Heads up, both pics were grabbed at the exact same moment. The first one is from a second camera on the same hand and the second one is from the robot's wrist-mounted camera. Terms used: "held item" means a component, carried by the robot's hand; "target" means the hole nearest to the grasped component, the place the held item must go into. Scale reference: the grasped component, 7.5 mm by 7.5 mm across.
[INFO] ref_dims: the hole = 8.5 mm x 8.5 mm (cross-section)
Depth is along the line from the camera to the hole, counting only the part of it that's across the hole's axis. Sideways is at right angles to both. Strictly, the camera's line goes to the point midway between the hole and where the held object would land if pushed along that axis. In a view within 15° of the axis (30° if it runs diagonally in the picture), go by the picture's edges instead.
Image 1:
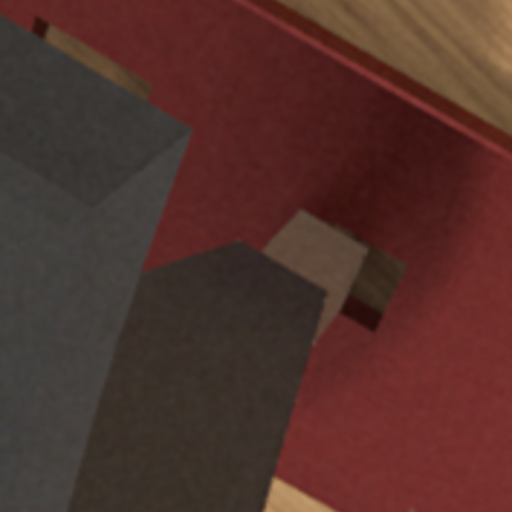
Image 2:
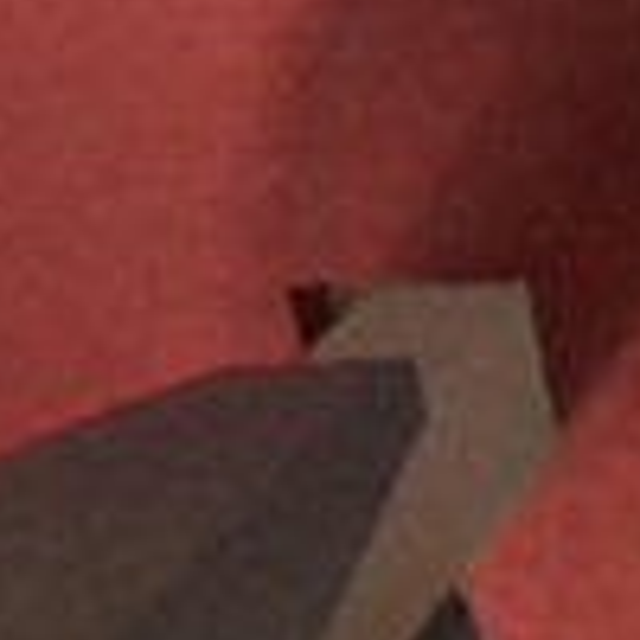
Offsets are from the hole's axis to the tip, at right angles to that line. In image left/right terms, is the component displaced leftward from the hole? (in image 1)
Yes
